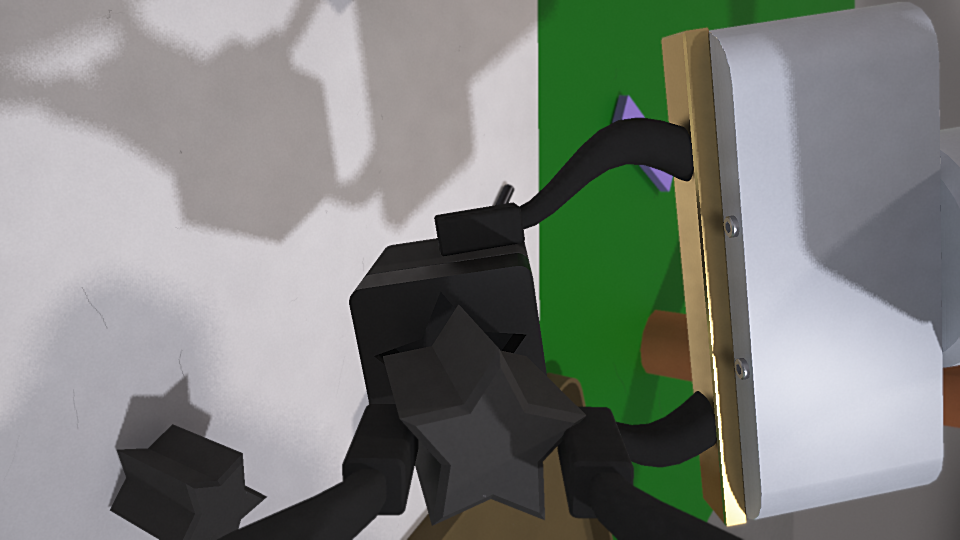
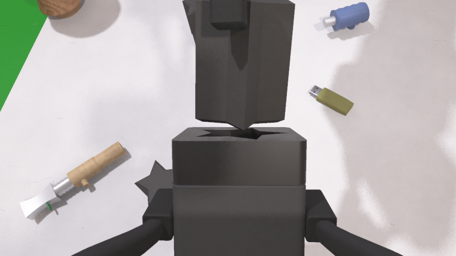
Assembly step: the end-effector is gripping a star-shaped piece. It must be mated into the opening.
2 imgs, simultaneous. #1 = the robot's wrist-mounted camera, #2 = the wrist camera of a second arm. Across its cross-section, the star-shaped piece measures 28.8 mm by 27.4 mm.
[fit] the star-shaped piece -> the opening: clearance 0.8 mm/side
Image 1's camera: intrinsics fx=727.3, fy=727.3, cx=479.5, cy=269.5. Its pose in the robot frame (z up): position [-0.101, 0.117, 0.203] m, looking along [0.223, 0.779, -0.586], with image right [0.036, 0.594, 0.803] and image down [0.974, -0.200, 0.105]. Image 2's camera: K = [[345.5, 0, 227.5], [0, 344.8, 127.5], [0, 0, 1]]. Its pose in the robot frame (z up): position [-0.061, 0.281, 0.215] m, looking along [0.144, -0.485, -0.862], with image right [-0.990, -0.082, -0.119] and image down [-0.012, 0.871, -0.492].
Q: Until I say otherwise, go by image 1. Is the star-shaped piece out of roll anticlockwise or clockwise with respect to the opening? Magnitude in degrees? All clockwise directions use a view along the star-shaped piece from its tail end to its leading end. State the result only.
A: Clockwise, 12°
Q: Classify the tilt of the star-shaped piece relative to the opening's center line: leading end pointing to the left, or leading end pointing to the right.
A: Left
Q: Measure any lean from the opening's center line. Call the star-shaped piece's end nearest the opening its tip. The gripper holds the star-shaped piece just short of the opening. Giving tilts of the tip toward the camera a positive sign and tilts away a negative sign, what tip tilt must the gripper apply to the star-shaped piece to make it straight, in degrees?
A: +6°
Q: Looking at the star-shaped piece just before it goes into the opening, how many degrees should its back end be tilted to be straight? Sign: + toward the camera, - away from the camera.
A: -6°
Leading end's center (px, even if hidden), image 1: (453,377)
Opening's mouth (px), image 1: (453,368)
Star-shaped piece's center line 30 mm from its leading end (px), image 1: (485,431)
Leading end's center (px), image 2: (238,118)
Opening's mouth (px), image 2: (238,132)
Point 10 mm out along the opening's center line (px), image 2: (238,103)
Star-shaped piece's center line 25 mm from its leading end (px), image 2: (242,41)
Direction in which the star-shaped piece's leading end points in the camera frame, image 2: [-0.03, 0.94, 0.33]
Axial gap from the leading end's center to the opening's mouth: 4.9 mm
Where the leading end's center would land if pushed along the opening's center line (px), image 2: (238,133)
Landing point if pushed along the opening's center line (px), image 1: (455,368)
